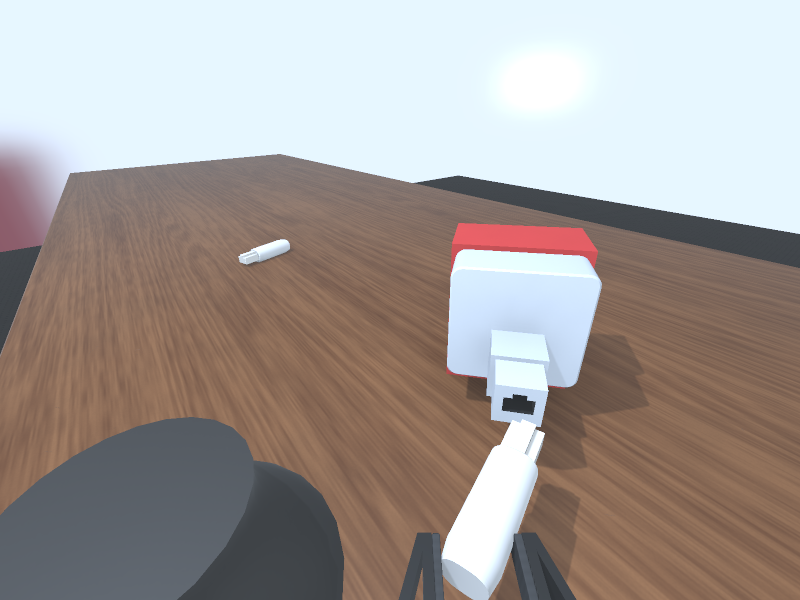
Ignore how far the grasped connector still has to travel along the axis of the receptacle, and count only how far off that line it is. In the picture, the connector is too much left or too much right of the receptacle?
Too much right

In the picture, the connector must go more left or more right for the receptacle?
More left

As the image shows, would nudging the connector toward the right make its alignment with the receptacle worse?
Yes

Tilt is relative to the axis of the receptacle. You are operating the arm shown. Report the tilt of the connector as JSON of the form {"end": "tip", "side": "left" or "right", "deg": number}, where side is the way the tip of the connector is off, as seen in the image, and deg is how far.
{"end": "tip", "side": "right", "deg": 20}

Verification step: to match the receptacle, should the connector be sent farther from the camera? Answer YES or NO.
NO

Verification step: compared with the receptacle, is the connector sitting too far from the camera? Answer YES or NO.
YES

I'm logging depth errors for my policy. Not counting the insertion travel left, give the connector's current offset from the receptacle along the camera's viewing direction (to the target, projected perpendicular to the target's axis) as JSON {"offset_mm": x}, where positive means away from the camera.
{"offset_mm": 1.9}
